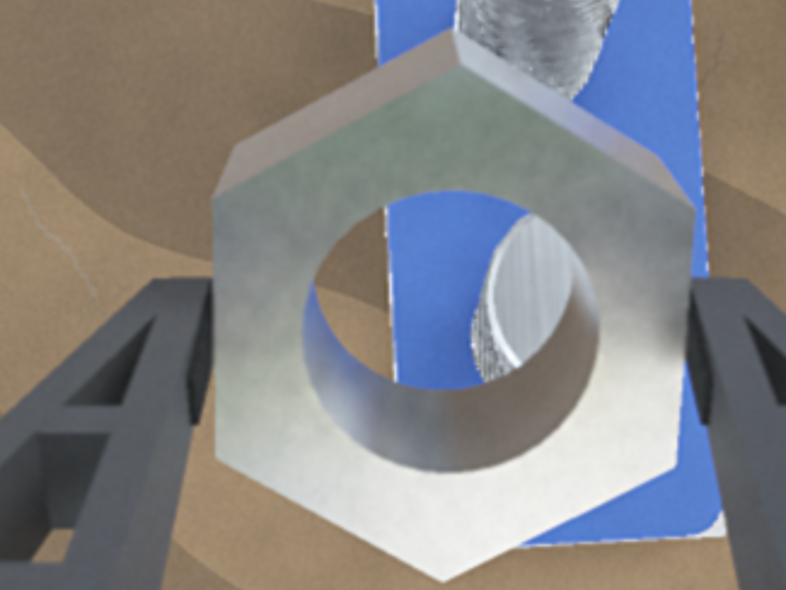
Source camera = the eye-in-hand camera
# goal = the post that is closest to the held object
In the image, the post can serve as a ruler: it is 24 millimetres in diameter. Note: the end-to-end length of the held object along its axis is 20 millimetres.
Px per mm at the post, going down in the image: 8.8

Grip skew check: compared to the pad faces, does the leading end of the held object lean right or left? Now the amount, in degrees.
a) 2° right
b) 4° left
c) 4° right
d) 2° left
d
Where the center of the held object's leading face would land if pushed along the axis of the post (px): [442, 298]
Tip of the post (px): [589, 296]
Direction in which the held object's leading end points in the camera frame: [-0.03, -0.33, 0.94]
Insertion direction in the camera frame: [-0.01, 0.05, 1.00]
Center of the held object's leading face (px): [443, 267]

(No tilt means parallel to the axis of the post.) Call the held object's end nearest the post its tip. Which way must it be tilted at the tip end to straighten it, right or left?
right

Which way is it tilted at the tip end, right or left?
left
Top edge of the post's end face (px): [588, 201]
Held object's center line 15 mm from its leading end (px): [449, 316]

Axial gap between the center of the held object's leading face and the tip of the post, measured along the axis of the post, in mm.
Can't tell exactly from nearly end-on: roughly 26 to 46 mm. A side view would settle it.

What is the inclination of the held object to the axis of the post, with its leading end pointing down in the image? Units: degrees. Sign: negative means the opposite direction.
-22

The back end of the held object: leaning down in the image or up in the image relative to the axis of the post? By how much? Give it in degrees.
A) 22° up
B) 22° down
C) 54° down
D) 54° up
B
